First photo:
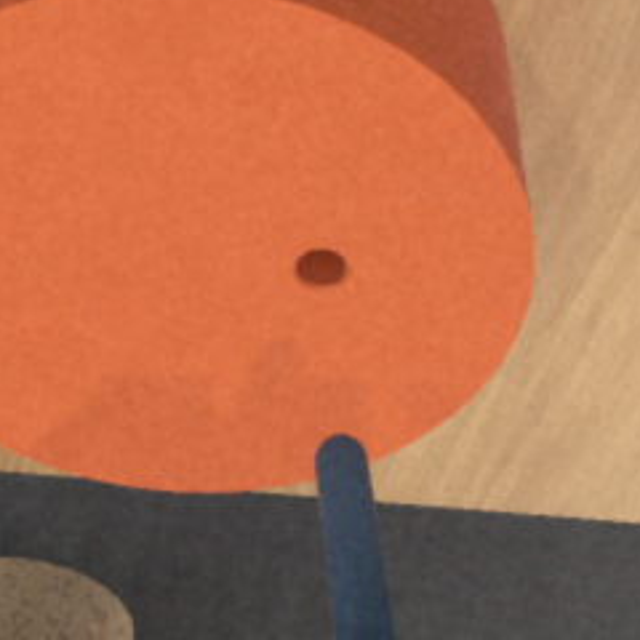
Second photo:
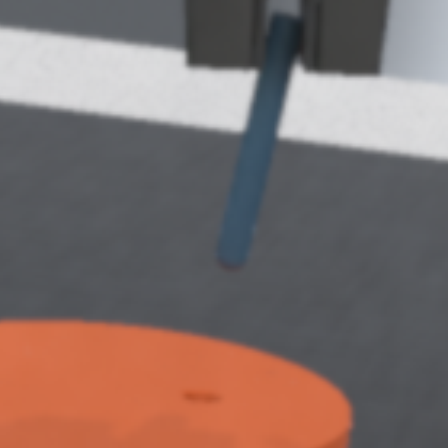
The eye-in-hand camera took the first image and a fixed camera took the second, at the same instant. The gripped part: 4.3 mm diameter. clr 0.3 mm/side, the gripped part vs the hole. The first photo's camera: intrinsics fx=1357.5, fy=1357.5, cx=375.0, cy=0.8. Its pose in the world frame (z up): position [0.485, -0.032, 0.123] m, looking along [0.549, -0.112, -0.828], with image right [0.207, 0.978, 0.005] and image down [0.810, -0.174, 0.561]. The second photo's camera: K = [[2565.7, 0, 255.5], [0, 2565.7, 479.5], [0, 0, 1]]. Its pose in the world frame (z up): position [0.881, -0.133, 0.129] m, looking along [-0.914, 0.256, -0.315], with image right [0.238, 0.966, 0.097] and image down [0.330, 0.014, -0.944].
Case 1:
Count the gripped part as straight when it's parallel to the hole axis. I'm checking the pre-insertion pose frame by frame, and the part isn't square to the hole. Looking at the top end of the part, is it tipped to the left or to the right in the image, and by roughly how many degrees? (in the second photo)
To the right, about 8°
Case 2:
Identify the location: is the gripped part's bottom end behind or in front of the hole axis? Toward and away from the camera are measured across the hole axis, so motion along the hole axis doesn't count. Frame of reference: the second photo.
in front
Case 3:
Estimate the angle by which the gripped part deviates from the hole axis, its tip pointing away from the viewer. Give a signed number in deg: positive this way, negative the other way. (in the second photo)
1
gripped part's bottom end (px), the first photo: (338, 439)
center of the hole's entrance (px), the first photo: (321, 270)
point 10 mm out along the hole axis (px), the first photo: (318, 356)
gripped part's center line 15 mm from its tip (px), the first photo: (362, 612)
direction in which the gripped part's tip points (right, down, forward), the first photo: [-0.14, -0.57, 0.81]
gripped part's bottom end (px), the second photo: (228, 269)
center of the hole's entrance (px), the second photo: (201, 396)
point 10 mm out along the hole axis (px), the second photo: (208, 321)
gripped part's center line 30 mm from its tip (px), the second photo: (283, 38)
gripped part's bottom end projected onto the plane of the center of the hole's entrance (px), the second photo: (215, 400)
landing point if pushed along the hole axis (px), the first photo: (341, 282)
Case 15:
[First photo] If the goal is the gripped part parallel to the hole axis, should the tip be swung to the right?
yes
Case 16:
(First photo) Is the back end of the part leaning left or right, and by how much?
Right, 8°
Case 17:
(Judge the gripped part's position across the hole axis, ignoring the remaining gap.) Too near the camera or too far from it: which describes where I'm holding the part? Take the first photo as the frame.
Too far from it.
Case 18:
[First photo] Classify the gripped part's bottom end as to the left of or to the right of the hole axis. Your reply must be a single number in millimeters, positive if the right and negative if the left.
2
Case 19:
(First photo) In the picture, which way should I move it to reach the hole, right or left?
left
